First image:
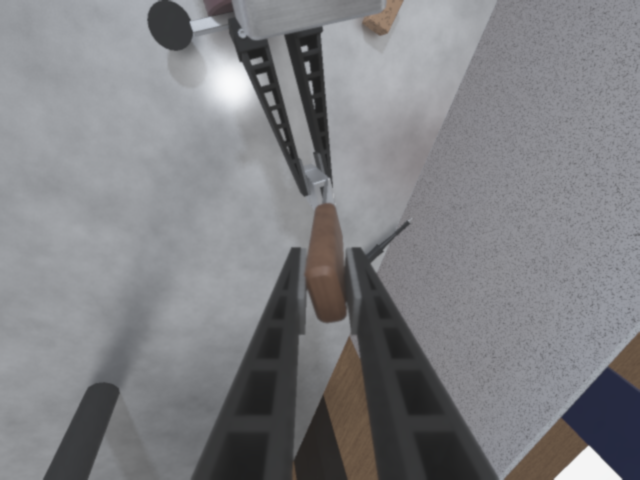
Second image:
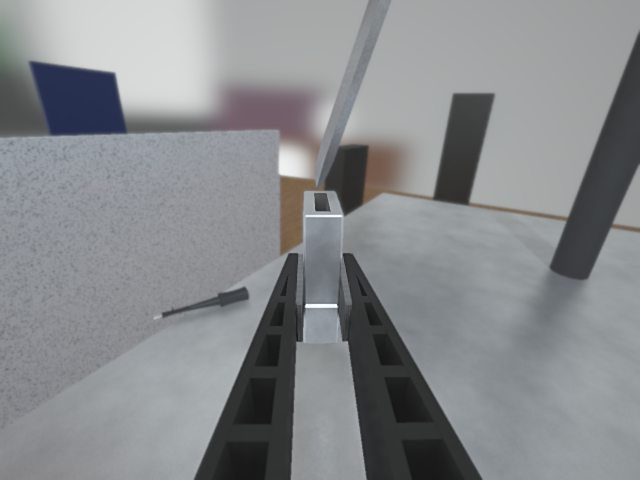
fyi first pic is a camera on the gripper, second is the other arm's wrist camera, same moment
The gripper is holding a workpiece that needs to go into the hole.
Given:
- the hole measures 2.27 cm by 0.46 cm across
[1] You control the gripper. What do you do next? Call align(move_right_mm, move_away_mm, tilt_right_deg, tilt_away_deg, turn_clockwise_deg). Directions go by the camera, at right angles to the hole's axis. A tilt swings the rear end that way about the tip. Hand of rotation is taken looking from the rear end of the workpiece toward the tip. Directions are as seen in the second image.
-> align(1.5, 9.3, -18, 4, 2)
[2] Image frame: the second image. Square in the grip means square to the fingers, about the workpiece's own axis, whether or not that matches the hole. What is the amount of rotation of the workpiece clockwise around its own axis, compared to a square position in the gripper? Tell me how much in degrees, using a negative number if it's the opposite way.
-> -15
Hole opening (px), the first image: [326, 201]
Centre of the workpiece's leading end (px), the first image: [330, 192]
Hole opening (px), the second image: [321, 201]
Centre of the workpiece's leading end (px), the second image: [317, 178]
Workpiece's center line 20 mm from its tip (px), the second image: [341, 108]
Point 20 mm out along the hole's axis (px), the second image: [322, 138]
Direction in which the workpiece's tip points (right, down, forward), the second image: [-0.32, 0.85, 0.43]
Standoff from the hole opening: 9 mm
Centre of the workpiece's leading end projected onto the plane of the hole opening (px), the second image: [316, 209]
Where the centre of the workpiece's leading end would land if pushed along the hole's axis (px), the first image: [326, 188]
